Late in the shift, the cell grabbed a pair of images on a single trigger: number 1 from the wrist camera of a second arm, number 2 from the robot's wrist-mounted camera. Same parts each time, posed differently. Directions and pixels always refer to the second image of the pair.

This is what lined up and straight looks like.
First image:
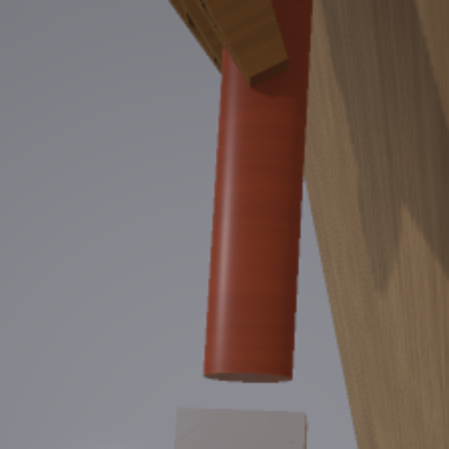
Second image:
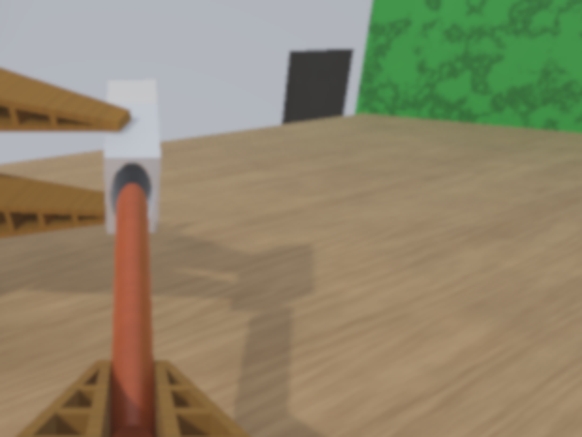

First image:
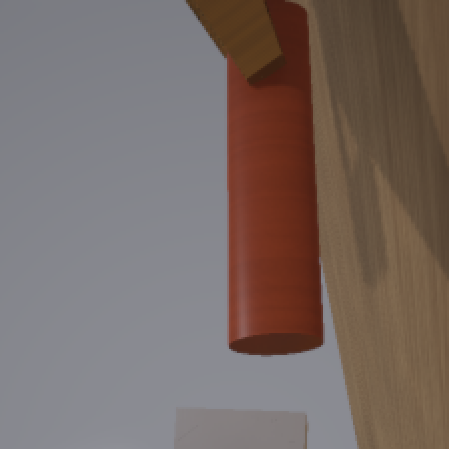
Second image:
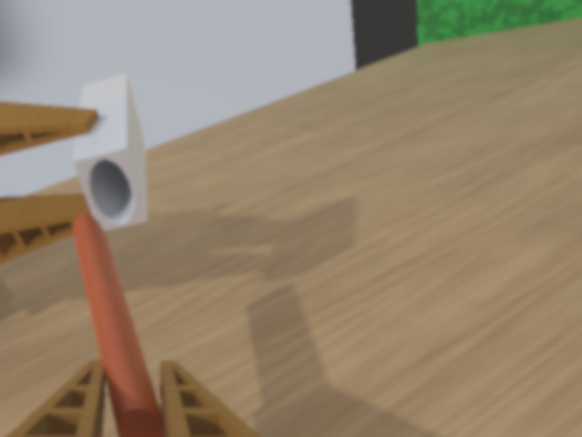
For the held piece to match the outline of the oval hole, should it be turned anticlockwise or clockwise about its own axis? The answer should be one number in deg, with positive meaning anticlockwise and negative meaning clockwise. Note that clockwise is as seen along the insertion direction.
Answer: -2
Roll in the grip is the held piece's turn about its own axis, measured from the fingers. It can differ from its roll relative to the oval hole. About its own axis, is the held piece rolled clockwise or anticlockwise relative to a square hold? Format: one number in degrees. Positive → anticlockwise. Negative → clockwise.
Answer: 17
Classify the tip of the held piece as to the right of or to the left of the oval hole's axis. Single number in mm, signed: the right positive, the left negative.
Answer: -5
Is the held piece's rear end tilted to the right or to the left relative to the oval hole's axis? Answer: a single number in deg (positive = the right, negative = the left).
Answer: 9
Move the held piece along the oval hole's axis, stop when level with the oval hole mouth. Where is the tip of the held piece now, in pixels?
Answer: [93, 215]

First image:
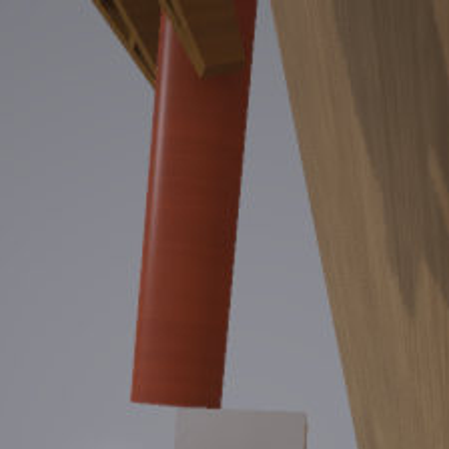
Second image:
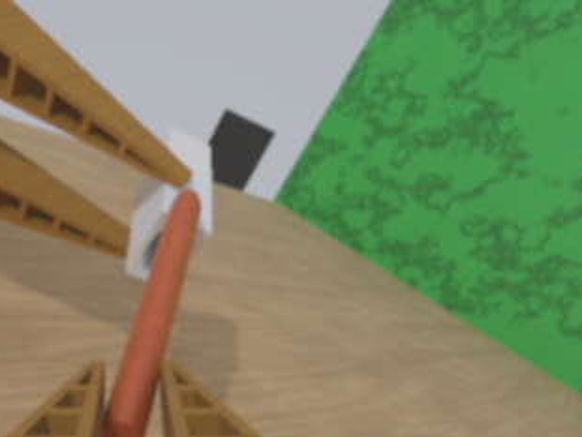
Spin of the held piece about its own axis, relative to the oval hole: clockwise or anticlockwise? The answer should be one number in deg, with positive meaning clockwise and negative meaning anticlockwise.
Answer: -16
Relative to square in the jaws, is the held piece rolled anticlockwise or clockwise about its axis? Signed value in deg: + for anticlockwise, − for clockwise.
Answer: -10
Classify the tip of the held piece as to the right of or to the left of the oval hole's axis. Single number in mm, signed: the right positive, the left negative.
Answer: 4
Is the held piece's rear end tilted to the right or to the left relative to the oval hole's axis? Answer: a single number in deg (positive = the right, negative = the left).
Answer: -8
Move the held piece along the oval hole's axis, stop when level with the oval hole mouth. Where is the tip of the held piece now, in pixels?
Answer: [183, 214]

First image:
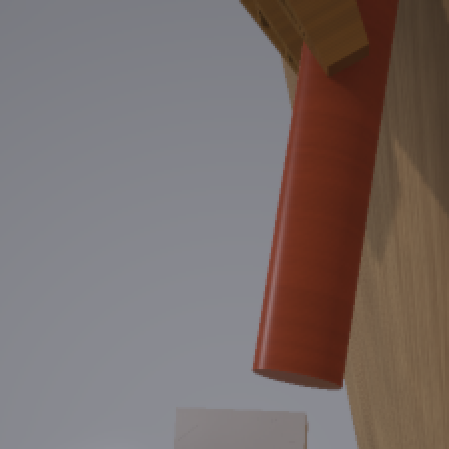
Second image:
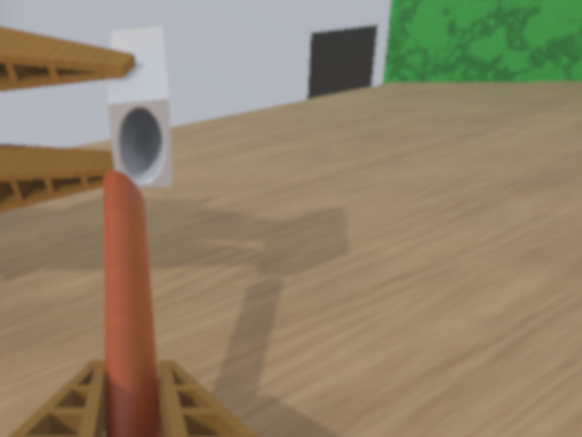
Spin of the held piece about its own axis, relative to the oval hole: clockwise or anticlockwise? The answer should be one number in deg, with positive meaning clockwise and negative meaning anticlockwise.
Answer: -21
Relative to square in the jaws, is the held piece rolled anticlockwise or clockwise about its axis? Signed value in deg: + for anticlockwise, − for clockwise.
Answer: 26
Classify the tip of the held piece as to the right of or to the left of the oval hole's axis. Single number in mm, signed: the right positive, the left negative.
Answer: -5
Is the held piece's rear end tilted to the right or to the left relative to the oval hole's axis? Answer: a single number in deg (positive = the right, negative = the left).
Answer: 2
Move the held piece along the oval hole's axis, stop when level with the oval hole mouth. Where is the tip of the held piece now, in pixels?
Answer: [124, 183]
